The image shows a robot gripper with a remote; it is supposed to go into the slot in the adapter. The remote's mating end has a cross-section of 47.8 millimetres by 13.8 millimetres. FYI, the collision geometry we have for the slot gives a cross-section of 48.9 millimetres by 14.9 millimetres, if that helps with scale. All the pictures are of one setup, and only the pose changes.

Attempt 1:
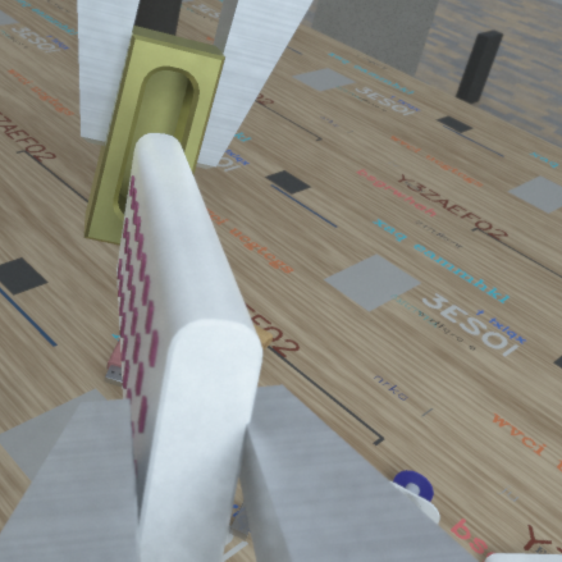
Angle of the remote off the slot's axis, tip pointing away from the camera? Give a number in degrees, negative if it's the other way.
2
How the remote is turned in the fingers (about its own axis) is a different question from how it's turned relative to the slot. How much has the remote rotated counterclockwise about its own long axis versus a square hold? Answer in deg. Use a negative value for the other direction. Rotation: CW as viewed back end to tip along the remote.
-12
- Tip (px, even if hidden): (148, 212)
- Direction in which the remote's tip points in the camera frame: [-0.09, -0.27, 0.96]

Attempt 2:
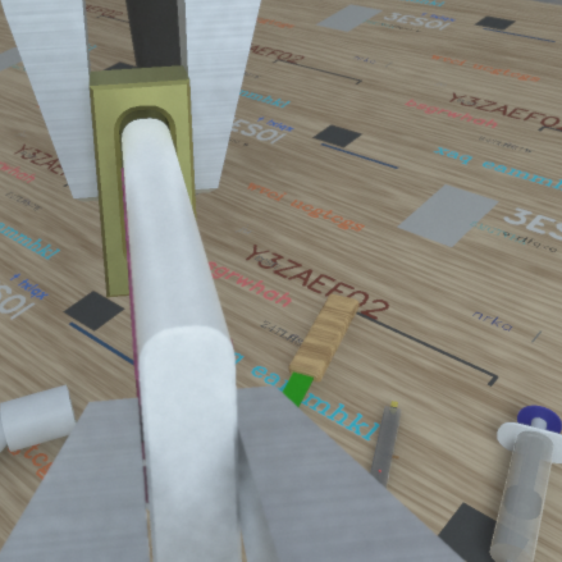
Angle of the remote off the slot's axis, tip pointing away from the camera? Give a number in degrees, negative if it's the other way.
0
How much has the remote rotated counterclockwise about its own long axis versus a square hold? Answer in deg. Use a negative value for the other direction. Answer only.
0
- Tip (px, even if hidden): (149, 198)
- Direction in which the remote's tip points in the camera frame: [-0.09, -0.30, 0.95]

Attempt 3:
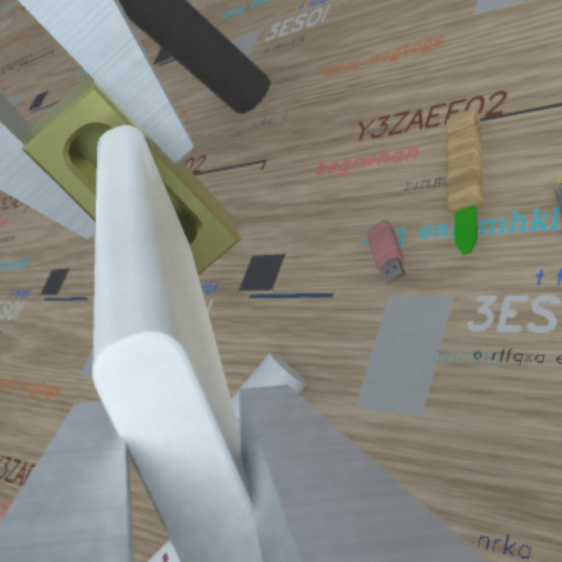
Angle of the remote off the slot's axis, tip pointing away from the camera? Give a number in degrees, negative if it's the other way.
0
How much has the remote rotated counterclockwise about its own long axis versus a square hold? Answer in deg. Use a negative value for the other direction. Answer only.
18
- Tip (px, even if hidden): (145, 201)
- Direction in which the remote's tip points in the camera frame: [-0.09, -0.30, 0.95]
